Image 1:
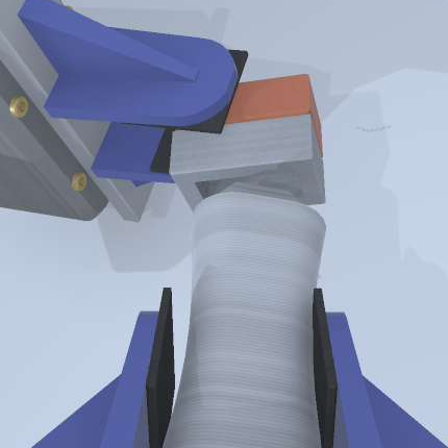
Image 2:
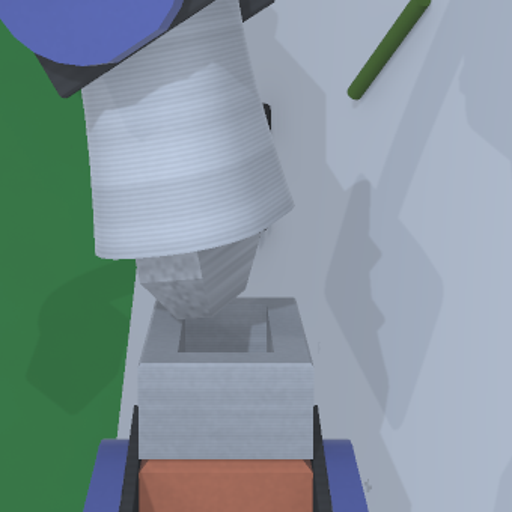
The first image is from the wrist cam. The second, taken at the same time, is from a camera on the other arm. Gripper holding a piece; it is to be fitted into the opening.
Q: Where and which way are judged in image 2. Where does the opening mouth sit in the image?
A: (225, 326)

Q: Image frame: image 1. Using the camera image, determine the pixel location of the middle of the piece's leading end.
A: (260, 193)

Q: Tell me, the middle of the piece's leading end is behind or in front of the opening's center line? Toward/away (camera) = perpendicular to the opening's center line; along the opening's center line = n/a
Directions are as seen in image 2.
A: Behind

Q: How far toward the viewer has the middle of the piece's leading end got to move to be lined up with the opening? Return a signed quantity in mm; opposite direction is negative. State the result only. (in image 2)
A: 2.7

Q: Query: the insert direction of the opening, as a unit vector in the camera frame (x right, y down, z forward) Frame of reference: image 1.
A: [0.01, -0.82, 0.57]

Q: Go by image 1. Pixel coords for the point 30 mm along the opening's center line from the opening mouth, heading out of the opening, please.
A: (248, 320)

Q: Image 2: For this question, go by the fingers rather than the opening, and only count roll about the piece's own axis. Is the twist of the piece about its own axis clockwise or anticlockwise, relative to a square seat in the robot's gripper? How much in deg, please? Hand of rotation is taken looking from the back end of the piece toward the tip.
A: 10° clockwise

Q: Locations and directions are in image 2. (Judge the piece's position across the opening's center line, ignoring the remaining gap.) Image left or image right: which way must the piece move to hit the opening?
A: Image right

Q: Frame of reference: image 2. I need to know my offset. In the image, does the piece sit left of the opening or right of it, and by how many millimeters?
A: Left of it, 1.7 mm

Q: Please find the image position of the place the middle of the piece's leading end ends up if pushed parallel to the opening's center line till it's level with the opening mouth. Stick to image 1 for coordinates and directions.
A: (260, 184)

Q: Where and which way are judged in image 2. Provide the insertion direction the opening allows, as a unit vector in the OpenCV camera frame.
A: [0.00, 0.99, 0.12]

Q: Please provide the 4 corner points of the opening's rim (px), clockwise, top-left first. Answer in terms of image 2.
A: (185, 304), (266, 304), (273, 352), (177, 352)

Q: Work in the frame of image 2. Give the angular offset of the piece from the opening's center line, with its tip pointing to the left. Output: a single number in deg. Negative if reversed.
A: -11

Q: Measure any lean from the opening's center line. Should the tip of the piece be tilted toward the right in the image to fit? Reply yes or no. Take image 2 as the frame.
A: no

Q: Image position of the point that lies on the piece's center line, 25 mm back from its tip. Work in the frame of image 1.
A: (253, 291)

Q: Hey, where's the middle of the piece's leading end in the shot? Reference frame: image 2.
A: (212, 304)

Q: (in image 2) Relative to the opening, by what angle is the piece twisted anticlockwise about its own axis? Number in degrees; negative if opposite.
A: -23

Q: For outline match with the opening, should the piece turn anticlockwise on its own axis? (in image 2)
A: Yes

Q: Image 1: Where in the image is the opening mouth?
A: (249, 189)

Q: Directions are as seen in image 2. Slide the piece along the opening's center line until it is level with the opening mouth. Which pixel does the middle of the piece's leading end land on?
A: (212, 320)

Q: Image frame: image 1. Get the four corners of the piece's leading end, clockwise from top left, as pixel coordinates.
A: (236, 181), (288, 190), (283, 204), (232, 195)

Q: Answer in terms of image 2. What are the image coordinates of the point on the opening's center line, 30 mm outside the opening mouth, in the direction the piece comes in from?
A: (225, 90)

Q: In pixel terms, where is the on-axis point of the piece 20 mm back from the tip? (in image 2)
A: (183, 154)

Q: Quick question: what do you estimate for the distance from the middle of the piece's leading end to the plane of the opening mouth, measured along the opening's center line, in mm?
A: 2.2

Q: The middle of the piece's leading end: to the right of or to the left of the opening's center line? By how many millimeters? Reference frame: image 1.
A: 2.3 mm right

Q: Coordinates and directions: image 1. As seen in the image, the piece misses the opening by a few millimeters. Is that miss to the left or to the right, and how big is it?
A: To the right, 2.3 mm

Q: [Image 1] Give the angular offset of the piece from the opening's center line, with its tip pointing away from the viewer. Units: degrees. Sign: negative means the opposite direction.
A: 10

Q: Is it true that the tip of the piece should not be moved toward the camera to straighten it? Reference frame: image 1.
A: No

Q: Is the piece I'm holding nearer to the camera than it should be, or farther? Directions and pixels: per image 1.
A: It's nearer than it should be.

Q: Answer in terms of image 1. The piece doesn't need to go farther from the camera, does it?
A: Yes, it does.
